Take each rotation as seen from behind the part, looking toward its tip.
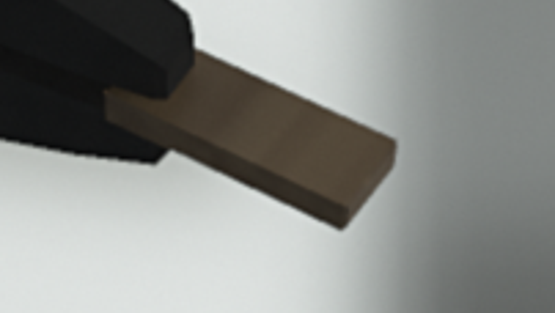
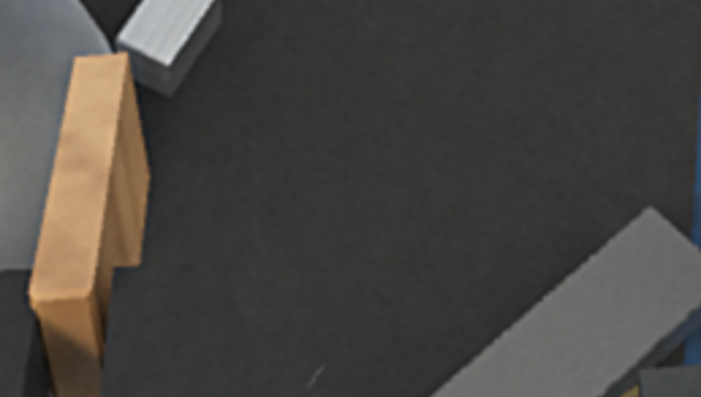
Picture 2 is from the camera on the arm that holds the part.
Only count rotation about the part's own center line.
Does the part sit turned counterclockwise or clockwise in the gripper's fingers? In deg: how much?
Counterclockwise, 5°
